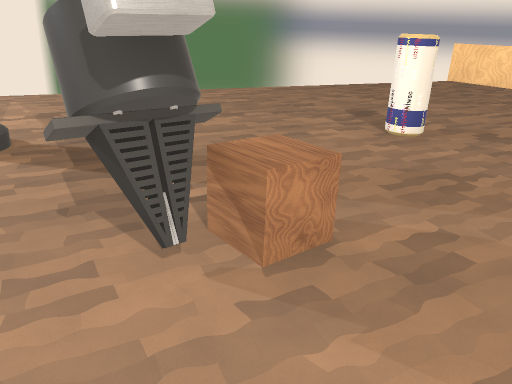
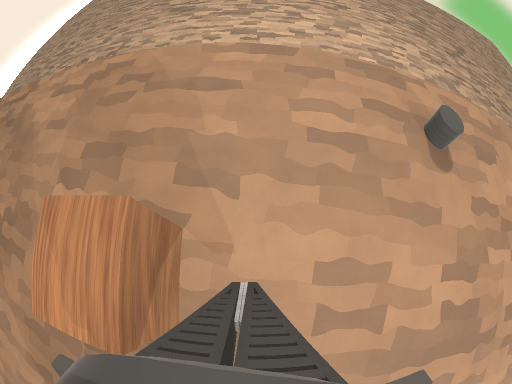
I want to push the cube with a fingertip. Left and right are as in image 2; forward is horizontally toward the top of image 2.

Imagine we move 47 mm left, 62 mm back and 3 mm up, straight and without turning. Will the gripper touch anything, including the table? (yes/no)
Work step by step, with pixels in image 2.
Path of the gripper's tip: (244, 287) to (160, 382)
Height above the table: 13 mm to 16 mm
Nothing is in the way.
Answer: no

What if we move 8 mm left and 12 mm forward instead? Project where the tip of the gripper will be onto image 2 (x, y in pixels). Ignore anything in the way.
(229, 264)
